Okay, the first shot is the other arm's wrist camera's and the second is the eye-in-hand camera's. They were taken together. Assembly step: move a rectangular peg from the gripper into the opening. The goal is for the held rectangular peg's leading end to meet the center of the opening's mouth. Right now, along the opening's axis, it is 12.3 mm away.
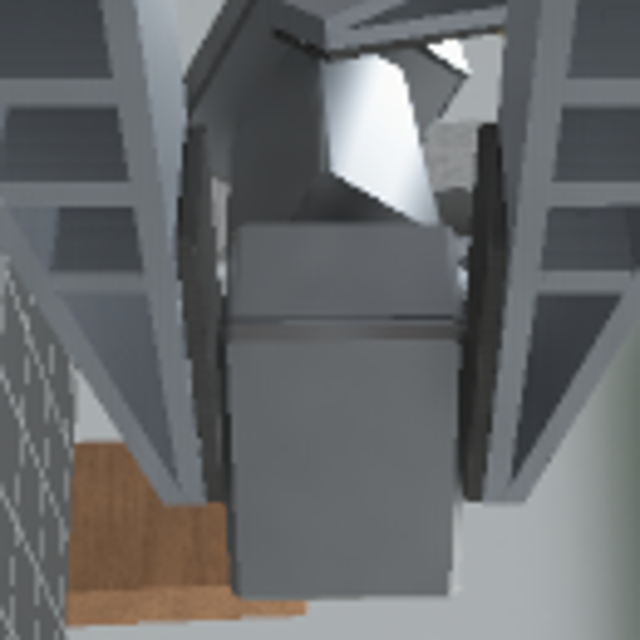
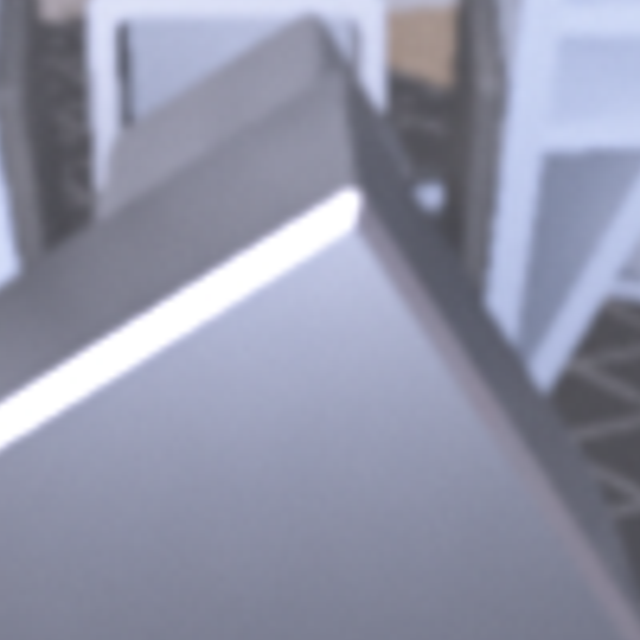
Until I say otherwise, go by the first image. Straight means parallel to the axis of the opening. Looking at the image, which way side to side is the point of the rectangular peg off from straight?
Right
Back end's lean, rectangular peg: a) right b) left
b
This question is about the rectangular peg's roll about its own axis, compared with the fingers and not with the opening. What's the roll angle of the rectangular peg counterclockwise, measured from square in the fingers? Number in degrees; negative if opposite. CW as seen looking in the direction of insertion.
31.9
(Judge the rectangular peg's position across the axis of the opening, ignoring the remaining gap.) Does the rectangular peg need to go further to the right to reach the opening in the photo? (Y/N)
Y
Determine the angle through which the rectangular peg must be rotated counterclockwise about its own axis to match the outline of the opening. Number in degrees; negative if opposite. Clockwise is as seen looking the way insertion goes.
-31.9
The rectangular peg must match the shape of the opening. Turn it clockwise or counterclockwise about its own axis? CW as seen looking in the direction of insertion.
clockwise
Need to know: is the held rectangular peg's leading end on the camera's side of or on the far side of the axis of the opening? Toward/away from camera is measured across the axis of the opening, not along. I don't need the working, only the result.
camera's side
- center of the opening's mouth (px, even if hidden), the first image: (344, 354)
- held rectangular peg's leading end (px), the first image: (332, 289)
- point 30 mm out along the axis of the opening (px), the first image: (345, 241)
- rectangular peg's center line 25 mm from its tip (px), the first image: (324, 204)
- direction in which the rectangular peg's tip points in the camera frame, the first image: [0.06, 0.54, -0.84]
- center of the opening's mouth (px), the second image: (239, 104)
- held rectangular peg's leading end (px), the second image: (257, 147)
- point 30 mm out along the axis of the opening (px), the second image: (236, 180)
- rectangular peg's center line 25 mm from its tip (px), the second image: (258, 233)
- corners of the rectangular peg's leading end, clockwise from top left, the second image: (105, 140), (314, 5), (408, 154), (203, 281)
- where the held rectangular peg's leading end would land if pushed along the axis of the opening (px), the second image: (257, 118)
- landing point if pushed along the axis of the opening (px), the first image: (331, 339)
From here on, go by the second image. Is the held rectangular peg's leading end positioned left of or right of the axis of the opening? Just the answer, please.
right
